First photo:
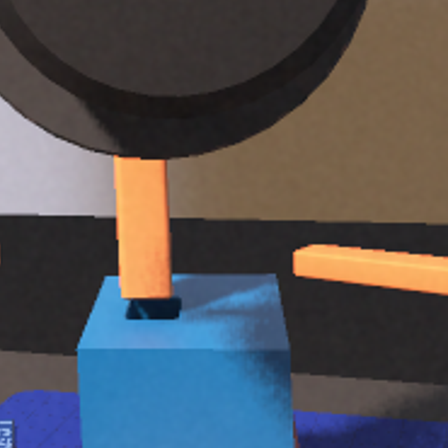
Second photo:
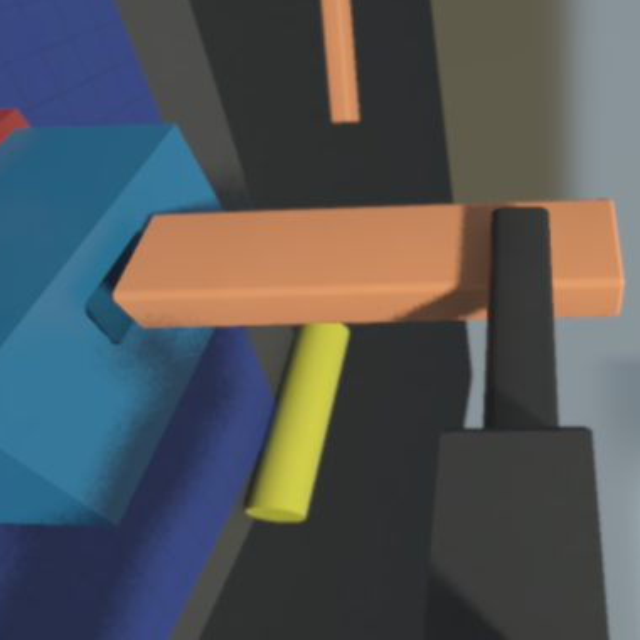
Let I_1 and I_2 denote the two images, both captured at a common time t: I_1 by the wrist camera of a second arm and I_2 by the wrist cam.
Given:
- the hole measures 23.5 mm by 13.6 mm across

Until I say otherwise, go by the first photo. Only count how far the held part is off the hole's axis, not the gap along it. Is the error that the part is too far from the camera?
Yes
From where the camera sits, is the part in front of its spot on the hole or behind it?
behind
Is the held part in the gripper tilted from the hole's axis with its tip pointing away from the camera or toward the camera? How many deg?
2 degrees toward
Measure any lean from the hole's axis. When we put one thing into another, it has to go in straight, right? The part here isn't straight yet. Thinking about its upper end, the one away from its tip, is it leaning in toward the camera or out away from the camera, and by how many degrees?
Out away from the camera, 2 degrees.
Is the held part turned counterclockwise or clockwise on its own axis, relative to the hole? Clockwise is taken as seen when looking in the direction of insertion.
Counterclockwise
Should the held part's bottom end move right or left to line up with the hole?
Right
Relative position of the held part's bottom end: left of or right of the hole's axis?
Left
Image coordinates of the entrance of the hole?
(153, 307)
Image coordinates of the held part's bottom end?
(145, 290)
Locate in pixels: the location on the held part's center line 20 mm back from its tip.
(142, 217)
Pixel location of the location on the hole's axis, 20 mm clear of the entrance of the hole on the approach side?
(150, 234)
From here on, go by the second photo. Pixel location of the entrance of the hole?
(130, 286)
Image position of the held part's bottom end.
(148, 270)
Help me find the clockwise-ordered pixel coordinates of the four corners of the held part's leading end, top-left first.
(153, 215), (179, 248), (143, 326), (111, 296)
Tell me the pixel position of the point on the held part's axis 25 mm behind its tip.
(257, 266)
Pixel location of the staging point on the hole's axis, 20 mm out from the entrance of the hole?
(216, 285)
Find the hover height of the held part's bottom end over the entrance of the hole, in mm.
4.0
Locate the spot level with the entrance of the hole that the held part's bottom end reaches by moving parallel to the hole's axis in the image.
(131, 270)
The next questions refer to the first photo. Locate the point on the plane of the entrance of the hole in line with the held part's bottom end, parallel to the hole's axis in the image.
(146, 305)
